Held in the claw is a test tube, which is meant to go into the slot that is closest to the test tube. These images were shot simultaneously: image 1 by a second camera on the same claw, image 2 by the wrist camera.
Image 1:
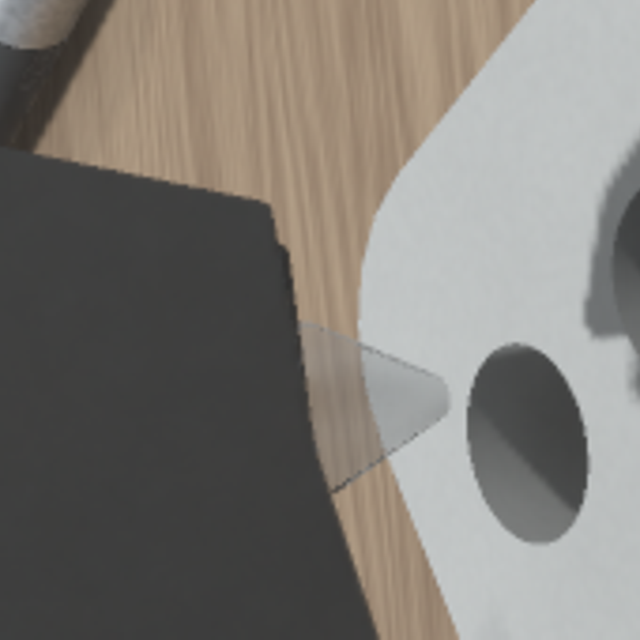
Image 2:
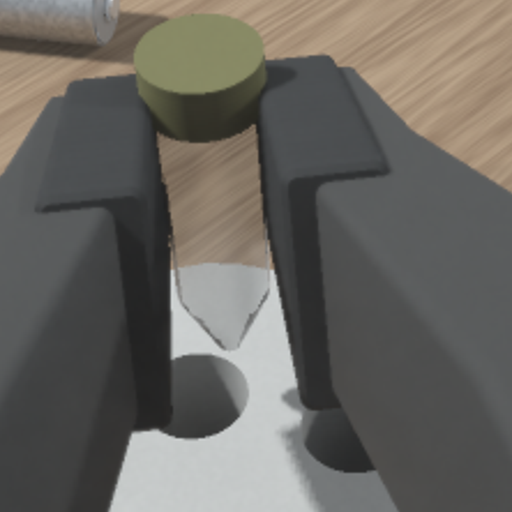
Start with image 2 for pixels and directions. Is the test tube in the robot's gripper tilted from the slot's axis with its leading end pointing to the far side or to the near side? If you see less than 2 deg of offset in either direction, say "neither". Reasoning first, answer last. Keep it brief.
If it were straight, the test tube would be seen about 41° from end-on
It's seen about 41° from end-on
Its rear end leans 41 - 41 = 0°
So: neither
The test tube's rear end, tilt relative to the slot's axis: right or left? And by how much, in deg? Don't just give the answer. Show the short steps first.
Leading end at (229,342)
30 mm back along its center line: (206,122)
If it were straight, that would be at (206,122)
The difference has a component of 0.5 px left
At about 11.11 px/mm, that's 0.5 / 11.11 = 0.0 mm
Its rear end leans asin(0.0 / 30) = 0° that way
So: 0 deg
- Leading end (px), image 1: (438,396)
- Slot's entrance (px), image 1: (525,443)
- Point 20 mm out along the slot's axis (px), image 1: (237,475)
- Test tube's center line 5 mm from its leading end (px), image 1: (365,403)
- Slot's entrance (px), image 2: (195,395)
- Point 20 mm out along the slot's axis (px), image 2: (177,265)
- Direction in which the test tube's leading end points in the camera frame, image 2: [0.03, 0.76, 0.65]
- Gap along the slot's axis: 7.9 mm
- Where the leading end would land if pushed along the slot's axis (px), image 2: (234,391)
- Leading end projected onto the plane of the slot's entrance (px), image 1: (547,385)
